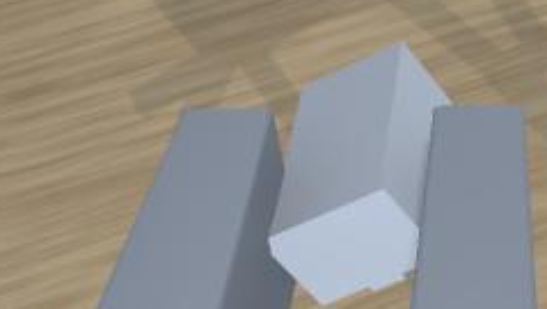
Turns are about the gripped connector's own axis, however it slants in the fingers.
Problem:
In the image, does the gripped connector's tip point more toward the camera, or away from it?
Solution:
Away
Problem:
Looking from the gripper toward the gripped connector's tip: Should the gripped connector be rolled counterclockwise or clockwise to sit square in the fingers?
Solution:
Clockwise
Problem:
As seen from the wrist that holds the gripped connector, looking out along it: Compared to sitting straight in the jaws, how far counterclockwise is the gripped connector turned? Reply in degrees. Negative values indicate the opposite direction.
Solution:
+28
